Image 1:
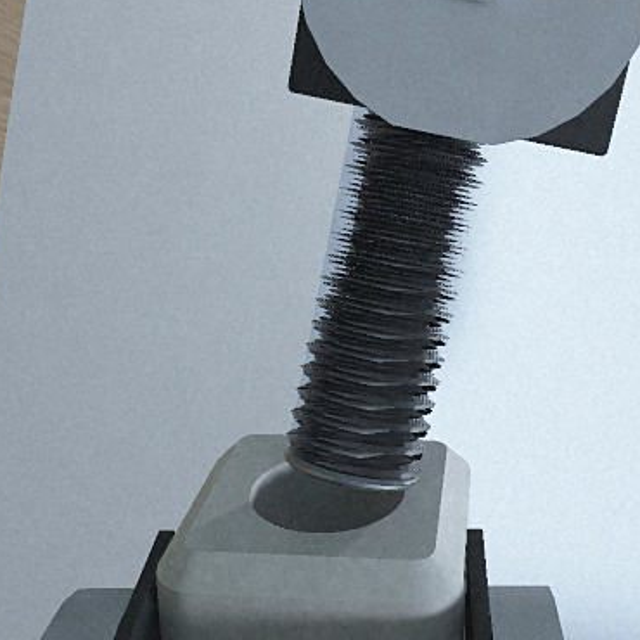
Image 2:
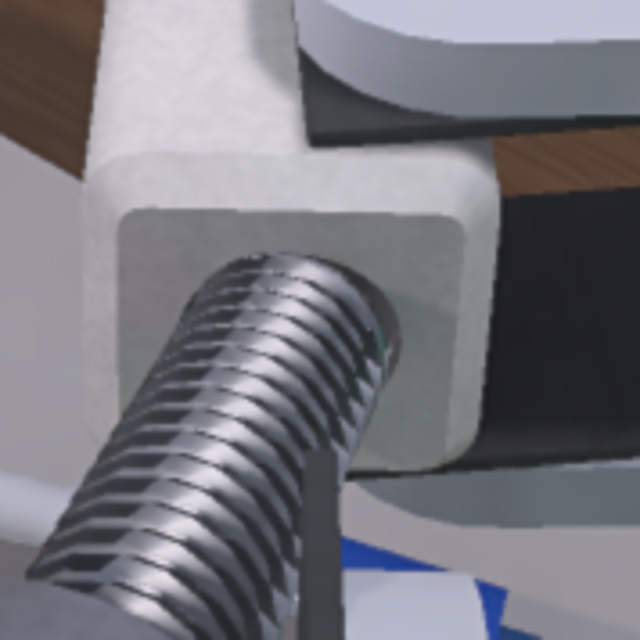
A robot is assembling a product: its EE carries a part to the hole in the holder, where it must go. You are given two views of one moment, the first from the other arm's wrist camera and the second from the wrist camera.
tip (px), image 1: (350, 470)
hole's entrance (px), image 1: (328, 490)
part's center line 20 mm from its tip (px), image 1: (410, 192)
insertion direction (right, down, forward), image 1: [-0.01, 0.97, 0.26]
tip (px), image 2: (289, 341)
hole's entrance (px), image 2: (288, 342)
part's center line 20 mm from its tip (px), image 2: (151, 612)
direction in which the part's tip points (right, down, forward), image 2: [0.26, -0.27, 0.93]
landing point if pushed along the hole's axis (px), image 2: (289, 317)
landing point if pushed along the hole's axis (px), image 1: (350, 491)

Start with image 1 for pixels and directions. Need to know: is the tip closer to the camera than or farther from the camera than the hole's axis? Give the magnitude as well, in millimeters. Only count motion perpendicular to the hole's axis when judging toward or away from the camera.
closer, 0.2 mm

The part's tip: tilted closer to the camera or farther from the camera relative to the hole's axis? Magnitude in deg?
closer, 14°

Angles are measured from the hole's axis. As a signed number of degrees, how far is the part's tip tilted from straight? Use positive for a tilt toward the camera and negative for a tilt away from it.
+14°

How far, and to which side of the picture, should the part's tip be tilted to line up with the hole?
13° to the right

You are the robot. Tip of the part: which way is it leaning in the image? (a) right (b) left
b

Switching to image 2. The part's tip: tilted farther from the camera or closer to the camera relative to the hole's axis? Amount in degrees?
farther, 12°

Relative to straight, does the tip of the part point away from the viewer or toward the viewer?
away
